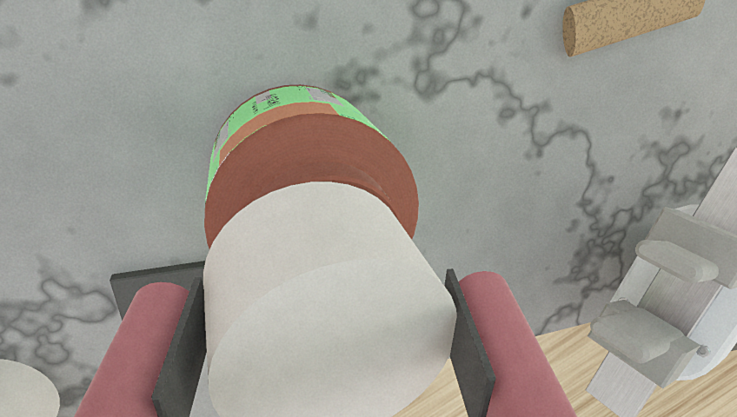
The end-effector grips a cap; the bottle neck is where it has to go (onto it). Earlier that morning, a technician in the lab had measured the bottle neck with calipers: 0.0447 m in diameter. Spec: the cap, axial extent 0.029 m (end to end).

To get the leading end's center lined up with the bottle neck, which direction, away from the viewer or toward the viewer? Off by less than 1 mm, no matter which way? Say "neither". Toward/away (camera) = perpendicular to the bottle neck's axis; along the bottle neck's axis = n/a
Away
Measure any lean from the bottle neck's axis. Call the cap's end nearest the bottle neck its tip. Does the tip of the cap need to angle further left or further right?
Further right
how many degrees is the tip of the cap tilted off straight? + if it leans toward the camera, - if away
+7°
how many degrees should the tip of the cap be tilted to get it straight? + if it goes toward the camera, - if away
-7°
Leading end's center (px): [310, 271]
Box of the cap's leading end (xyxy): [203, 181, 403, 345]
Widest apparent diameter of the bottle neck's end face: 156 px
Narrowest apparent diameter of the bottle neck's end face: 131 px
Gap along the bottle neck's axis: 14.3 mm
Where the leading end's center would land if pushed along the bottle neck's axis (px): [302, 243]
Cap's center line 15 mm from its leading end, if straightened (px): [320, 308]
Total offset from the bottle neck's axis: 8.2 mm
